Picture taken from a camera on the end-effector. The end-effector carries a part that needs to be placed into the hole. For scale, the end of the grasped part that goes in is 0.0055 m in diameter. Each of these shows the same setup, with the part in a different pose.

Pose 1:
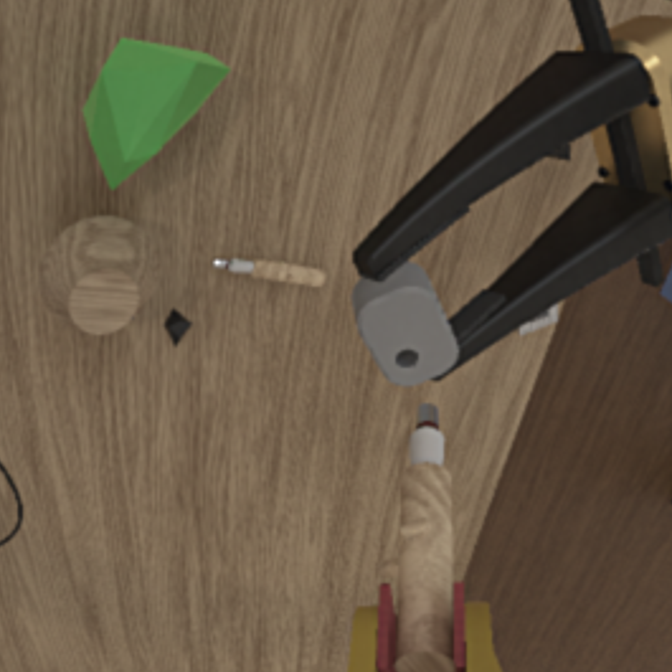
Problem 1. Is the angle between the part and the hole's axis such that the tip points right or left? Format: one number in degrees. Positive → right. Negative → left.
11
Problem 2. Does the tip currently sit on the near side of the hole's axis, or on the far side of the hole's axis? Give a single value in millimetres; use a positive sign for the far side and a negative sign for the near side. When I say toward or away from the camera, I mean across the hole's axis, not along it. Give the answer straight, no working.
-3.3
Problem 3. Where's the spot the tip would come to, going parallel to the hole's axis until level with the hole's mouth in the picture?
(409, 348)

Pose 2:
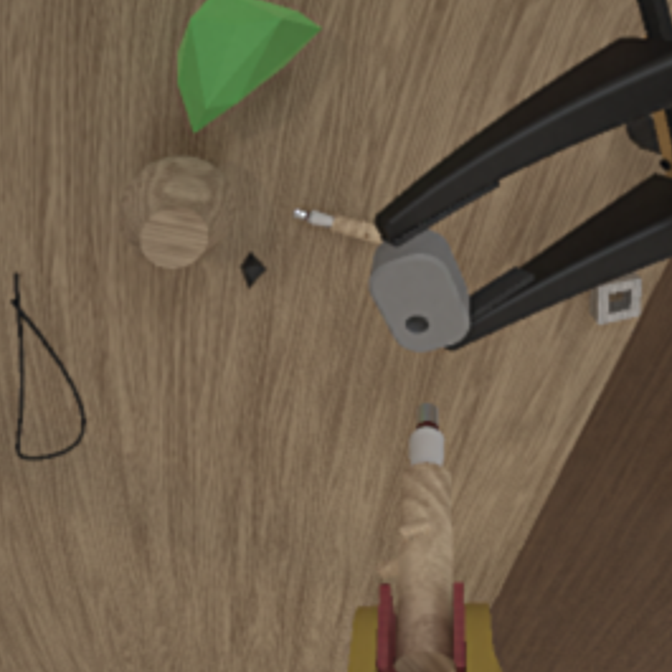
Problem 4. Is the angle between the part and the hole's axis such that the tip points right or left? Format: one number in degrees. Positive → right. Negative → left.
0
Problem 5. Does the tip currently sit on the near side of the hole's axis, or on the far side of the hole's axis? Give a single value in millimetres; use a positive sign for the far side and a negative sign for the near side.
0.7
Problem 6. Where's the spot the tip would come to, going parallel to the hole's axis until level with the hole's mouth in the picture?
(430, 327)

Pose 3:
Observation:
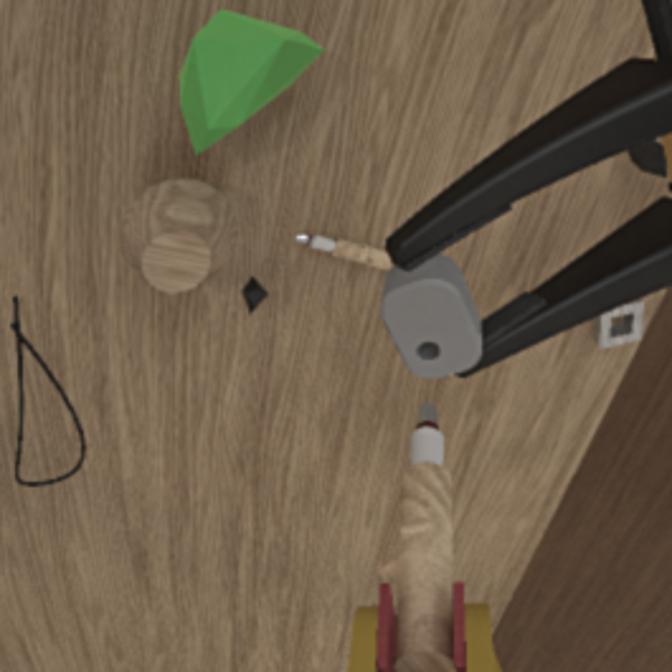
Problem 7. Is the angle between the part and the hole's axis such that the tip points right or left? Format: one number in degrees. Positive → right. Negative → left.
0
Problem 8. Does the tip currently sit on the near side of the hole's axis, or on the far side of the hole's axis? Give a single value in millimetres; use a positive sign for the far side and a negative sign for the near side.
-1.5
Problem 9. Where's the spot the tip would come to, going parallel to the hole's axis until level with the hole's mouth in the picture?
(429, 347)
